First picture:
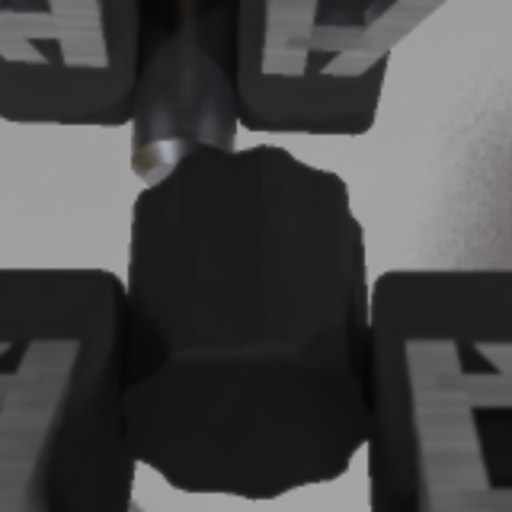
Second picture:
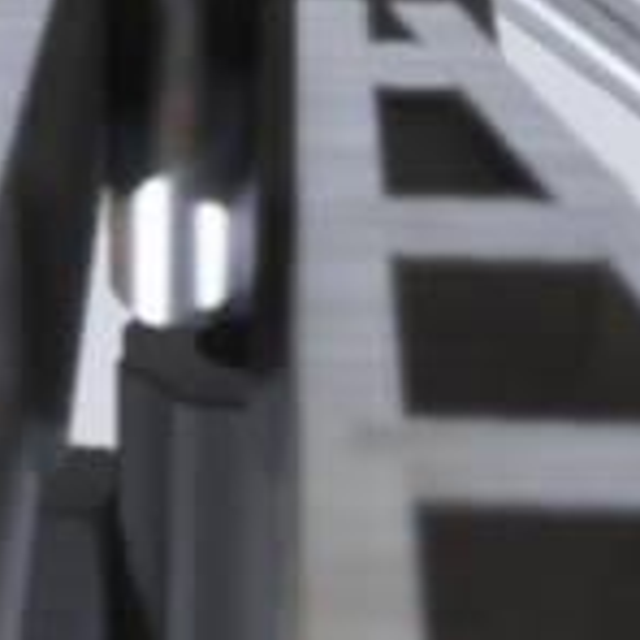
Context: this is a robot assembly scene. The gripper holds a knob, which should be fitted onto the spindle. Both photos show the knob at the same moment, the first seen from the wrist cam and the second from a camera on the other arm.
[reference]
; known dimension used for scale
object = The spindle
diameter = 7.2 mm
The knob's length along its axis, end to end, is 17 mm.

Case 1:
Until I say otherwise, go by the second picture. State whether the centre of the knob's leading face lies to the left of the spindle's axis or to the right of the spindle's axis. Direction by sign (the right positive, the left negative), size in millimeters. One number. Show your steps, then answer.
Leading end at [267, 341], spindle at [179, 291]
Gap along the axis ≈ 3.4 mm
Pushed straight on, it lands at [269, 290]
Its miss has a component of 89.3 px to the right
Scale that way ≈ 20.0 px/mm
Offset = 89.3 / 20.0 = 4.5 mm
Answer: 4.5
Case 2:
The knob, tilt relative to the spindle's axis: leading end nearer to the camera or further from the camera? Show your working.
Leading end at [267, 341]
10 mm back along its center line: [262, 521]
If it were straight, that would be at [261, 482]
The difference has a component of 45.7 px nearer to the camera
At about 14.51 px/mm, that's 45.7 / 14.51 = 3.1 mm
Its rear end leans asin(3.1 / 10) = 18° that way, so its leading end points further from the camera
Answer: Further
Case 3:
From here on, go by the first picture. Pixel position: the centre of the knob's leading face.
[246, 227]
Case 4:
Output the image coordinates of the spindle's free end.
[182, 179]
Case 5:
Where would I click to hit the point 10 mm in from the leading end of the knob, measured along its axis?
[246, 339]
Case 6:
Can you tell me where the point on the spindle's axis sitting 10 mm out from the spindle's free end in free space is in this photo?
[176, 314]
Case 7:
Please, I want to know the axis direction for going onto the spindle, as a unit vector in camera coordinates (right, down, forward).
[0.00, -0.91, 0.41]
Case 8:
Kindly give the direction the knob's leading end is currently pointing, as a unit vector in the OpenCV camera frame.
[-0.04, -0.73, 0.68]
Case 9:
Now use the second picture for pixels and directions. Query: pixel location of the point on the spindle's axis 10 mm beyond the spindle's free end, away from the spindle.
[178, 436]
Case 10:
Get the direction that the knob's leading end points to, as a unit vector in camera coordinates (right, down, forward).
[0.02, -0.98, -0.20]
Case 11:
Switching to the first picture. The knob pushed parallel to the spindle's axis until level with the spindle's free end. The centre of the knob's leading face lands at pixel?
[247, 183]
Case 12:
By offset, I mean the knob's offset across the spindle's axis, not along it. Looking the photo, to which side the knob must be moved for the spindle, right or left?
Left
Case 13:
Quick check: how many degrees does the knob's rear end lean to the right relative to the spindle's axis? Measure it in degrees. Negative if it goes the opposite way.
1
